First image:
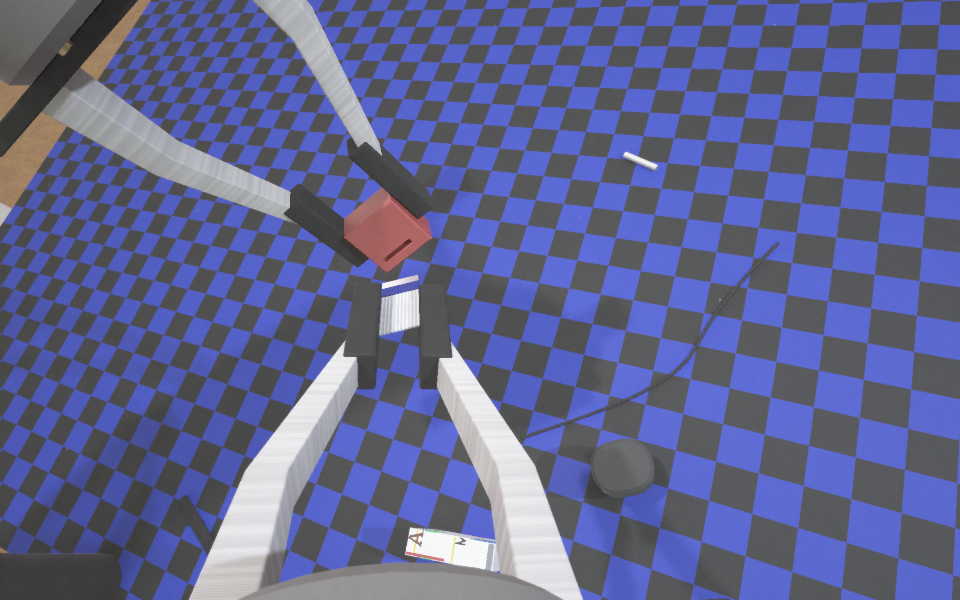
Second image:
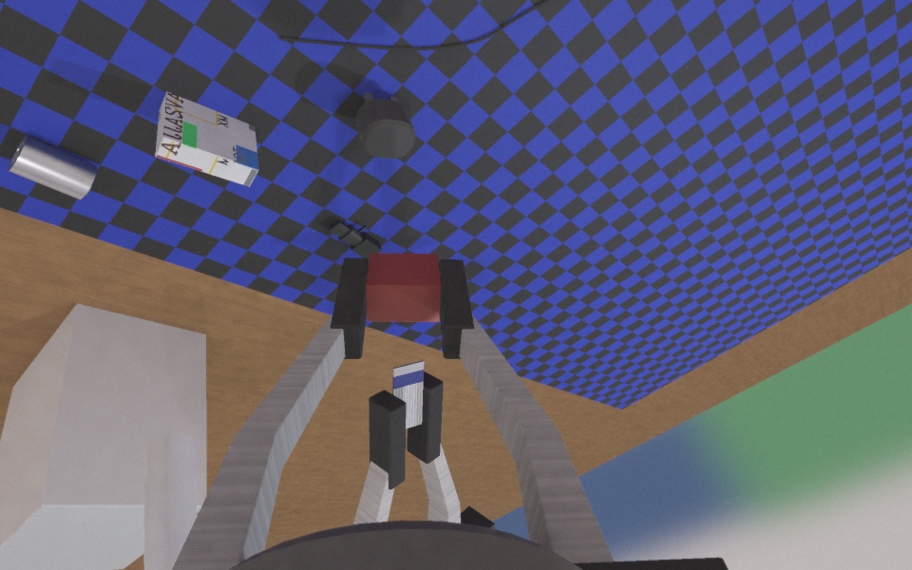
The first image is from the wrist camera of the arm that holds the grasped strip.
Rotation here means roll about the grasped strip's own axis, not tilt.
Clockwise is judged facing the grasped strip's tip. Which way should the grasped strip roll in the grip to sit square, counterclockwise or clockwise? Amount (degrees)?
18° counterclockwise
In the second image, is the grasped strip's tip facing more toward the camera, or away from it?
Toward
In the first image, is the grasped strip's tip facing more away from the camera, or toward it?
Away
